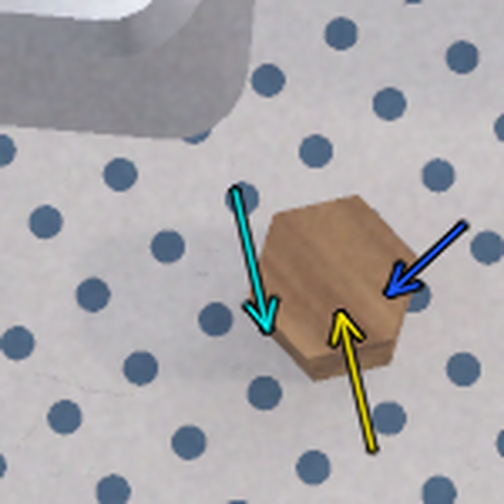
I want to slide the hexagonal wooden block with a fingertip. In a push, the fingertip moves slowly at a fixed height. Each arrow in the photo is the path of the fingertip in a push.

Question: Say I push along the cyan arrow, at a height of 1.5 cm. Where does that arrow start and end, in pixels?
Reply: From [235, 190] to [267, 328]

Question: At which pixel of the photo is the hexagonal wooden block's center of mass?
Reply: [335, 293]

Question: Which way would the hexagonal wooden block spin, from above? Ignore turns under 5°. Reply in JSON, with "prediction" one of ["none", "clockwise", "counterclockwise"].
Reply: {"prediction": "counterclockwise"}
